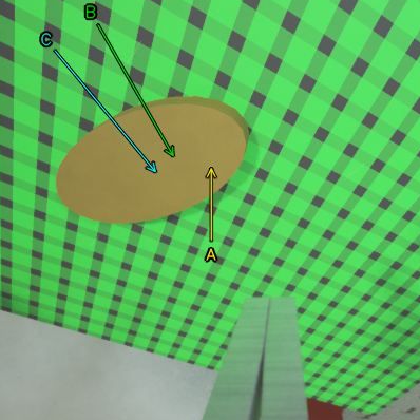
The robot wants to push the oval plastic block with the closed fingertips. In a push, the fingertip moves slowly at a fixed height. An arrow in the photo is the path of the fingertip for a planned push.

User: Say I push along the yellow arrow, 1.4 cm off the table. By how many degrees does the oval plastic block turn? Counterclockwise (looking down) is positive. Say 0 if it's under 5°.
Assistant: 19

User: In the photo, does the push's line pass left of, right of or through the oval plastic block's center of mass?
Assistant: Right of it

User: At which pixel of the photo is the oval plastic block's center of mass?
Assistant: [151, 165]

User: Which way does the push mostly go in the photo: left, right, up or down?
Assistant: up

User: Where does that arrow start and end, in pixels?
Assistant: From [211, 240] to [211, 168]
